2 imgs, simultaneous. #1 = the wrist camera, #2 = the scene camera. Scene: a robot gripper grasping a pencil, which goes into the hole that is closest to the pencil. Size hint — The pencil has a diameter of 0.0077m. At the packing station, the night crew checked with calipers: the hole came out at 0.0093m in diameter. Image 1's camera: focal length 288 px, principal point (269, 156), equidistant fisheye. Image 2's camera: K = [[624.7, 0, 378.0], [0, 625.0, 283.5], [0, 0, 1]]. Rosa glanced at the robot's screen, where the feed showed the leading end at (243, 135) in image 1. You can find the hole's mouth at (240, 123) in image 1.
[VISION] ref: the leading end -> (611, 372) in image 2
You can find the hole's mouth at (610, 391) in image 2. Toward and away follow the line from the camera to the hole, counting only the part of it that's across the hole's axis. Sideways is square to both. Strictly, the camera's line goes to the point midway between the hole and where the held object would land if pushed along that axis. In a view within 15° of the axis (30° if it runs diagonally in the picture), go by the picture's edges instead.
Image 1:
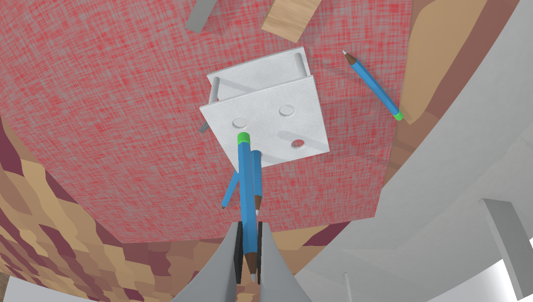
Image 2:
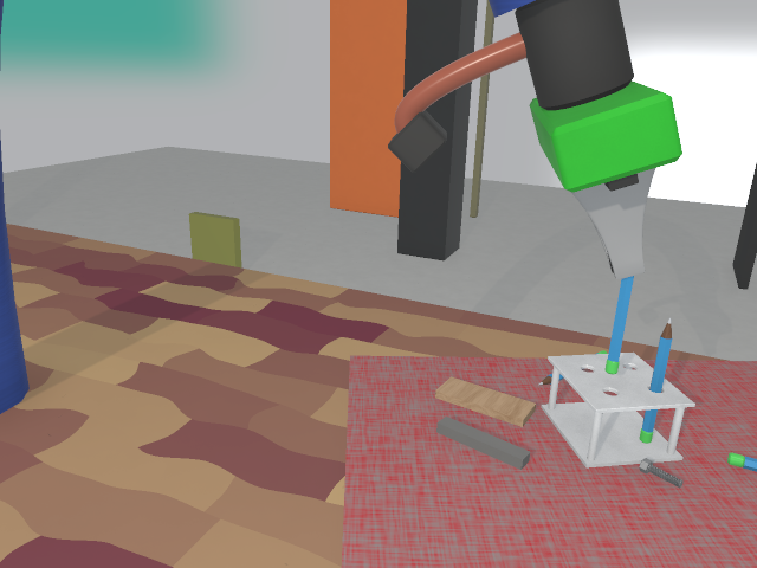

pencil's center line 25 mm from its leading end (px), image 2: (617, 336)
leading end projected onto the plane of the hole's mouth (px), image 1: (243, 122)
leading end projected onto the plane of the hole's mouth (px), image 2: (608, 389)
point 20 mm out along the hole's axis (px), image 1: (239, 145)
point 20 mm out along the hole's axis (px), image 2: (615, 363)
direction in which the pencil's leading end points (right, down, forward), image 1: [-0.10, -0.74, 0.66]
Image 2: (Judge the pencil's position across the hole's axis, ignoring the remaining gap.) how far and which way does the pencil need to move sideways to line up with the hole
1.8 mm right
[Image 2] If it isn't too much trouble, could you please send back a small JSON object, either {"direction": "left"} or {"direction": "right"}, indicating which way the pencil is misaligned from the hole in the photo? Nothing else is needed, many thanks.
{"direction": "left"}
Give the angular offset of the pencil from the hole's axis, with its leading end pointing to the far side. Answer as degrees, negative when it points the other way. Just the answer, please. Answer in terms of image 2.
-3.2
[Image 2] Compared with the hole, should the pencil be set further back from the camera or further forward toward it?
Further forward
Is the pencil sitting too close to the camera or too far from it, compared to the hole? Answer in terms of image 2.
Too far
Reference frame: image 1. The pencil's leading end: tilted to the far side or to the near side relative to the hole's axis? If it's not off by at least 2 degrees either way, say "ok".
ok
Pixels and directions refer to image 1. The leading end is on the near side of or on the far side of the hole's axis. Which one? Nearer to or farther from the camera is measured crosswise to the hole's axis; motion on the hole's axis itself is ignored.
near side
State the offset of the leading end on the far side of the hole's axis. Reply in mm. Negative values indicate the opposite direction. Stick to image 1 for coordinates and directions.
-1.4
